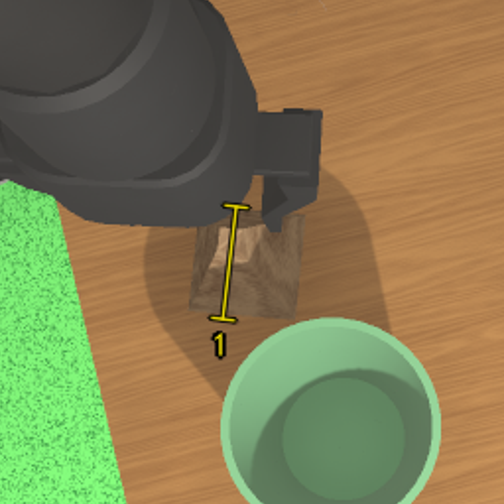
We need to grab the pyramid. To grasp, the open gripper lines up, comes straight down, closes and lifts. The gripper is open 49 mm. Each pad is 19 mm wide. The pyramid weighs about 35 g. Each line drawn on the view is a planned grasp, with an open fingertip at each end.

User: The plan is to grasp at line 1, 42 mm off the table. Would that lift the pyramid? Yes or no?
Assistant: Yes
